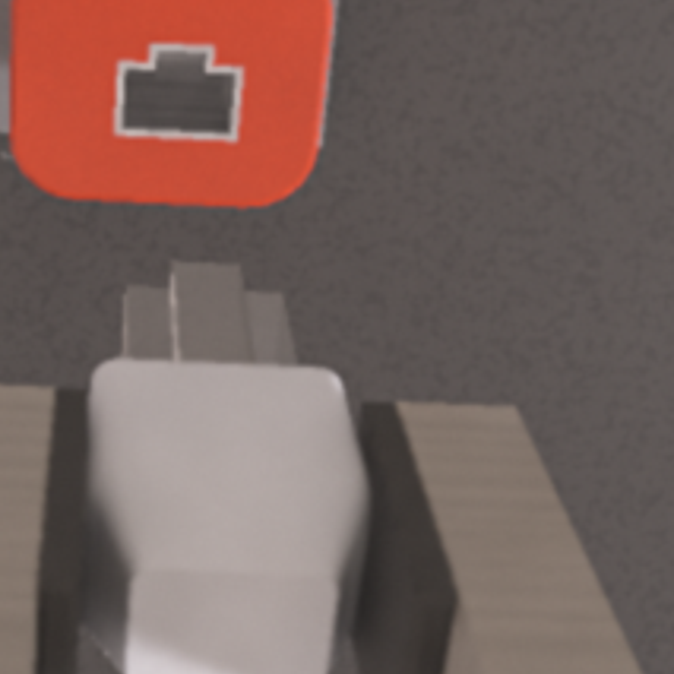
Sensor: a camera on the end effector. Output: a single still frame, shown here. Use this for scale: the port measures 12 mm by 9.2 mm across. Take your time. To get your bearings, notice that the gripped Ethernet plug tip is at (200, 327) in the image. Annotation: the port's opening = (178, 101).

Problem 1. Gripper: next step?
It's lined up and straight, so slide it straight in.
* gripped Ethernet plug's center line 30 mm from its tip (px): (225, 588)
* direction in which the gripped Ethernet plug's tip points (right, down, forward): [-0.01, -0.40, 0.92]
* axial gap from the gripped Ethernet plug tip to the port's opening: 50 mm
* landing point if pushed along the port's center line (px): (179, 101)
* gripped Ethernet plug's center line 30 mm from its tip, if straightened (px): (226, 590)
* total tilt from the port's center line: 0 degrees
